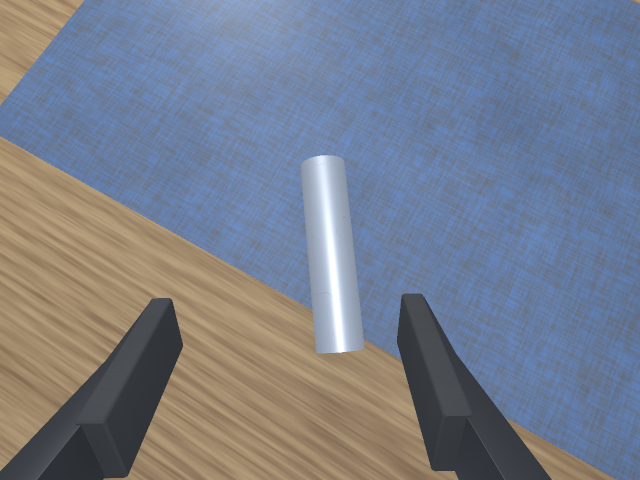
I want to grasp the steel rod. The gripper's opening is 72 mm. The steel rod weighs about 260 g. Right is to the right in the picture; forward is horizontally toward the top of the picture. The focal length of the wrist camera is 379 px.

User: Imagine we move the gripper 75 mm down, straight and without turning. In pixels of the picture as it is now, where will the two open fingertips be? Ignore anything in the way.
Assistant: (230, 322) and (369, 319)

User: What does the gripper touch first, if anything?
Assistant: The table
